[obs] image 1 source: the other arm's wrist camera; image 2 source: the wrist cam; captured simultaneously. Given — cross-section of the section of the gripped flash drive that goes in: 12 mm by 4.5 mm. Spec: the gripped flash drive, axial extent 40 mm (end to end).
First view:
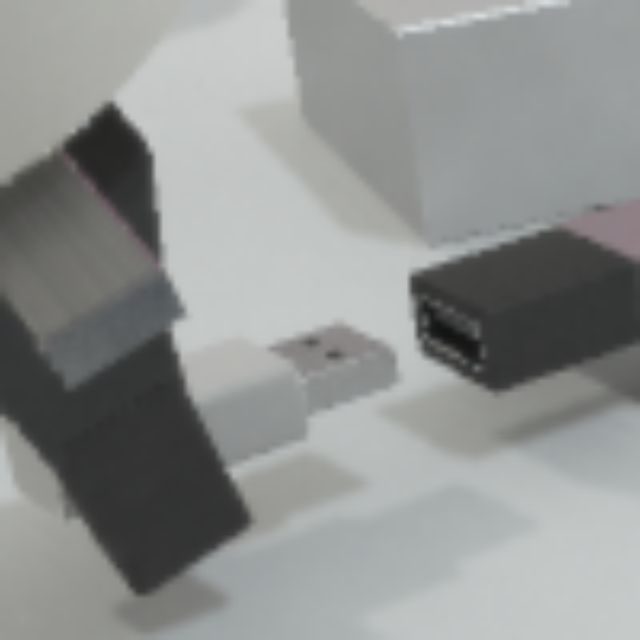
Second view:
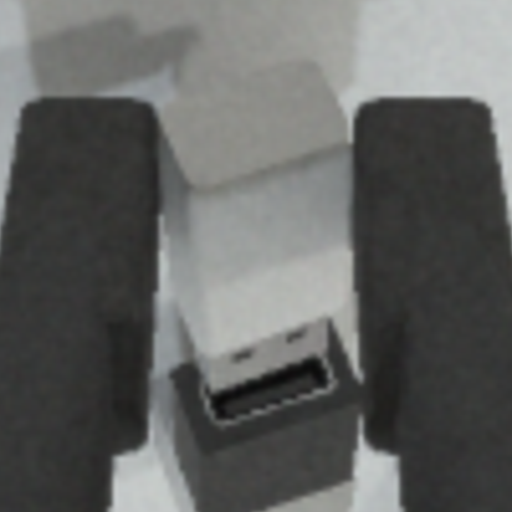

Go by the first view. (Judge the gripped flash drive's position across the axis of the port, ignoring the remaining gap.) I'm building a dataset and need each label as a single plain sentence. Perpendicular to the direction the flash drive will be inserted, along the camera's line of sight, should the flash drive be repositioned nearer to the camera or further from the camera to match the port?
It should be repositioned further from the camera.

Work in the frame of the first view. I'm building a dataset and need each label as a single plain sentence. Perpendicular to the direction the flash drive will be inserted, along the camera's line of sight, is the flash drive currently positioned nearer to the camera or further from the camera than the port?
It is positioned nearer to the camera.

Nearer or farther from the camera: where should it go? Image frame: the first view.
farther

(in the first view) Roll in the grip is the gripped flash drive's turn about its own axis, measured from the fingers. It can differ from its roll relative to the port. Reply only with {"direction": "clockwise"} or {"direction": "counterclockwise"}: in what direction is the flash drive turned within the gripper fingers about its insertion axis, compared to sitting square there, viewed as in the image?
{"direction": "counterclockwise"}

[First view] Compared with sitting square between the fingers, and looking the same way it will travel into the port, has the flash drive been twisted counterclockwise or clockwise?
counterclockwise

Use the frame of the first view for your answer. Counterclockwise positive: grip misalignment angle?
+21.9°

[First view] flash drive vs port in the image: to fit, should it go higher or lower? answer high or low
low

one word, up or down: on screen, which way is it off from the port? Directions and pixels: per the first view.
up
